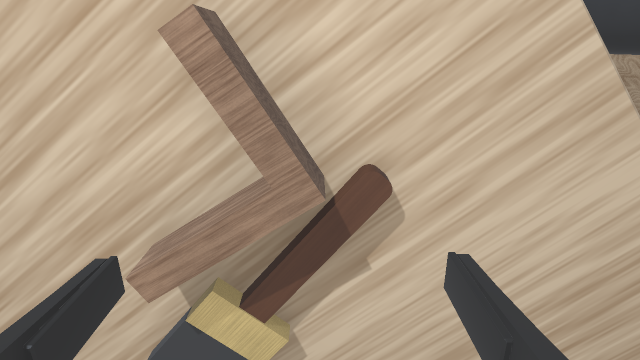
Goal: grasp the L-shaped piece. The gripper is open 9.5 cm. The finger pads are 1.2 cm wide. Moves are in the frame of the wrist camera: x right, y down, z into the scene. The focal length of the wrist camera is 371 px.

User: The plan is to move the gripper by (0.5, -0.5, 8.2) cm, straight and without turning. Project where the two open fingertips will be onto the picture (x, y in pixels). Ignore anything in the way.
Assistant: (217, 223) and (401, 221)

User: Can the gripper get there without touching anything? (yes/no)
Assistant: no
